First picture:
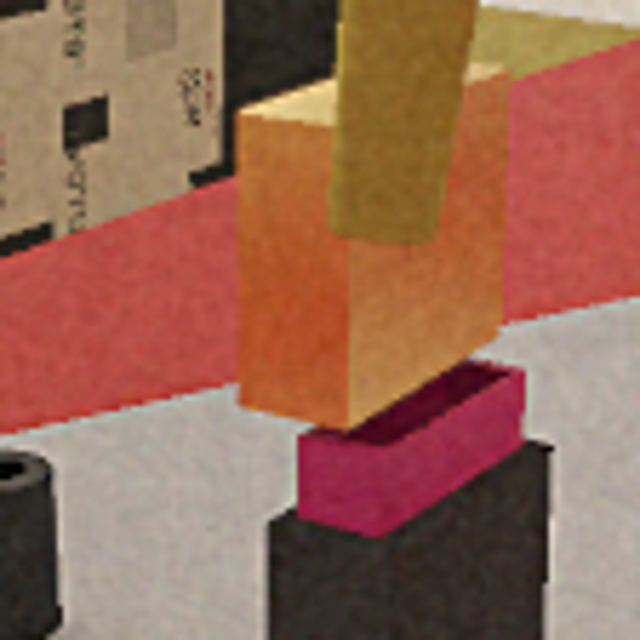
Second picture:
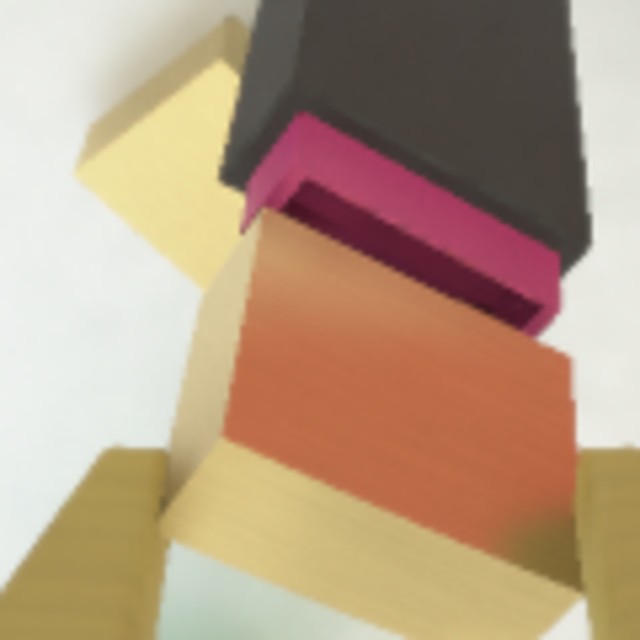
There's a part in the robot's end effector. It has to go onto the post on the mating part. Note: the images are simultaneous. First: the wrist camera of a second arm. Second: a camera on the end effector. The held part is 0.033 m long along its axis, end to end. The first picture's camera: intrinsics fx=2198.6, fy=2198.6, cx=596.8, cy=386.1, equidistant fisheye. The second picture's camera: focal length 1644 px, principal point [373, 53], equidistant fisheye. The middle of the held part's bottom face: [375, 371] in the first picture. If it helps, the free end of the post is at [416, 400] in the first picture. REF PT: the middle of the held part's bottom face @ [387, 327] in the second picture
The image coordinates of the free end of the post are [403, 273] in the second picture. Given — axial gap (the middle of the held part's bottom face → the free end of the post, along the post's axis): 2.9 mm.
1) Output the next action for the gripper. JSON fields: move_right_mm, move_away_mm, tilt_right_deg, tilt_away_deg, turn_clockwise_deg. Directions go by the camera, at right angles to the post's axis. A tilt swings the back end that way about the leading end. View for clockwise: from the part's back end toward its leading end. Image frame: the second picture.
{"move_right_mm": 1.2, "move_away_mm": -4.9, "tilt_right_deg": 0, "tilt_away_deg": 0, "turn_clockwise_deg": 2}

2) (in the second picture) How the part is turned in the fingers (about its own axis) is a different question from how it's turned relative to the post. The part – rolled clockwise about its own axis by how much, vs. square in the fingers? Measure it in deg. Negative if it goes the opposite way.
30.2
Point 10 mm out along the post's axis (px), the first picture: [418, 317]
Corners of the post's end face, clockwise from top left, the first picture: [298, 435], [449, 352], [525, 369], [379, 455]
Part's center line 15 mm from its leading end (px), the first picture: [377, 245]
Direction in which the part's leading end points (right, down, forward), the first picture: [-0.05, 0.94, 0.34]
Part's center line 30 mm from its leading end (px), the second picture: [371, 540]
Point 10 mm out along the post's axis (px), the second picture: [399, 336]
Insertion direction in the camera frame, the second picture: [0.05, -0.51, 0.86]
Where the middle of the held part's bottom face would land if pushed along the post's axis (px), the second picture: [388, 309]
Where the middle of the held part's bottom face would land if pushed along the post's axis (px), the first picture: [374, 395]
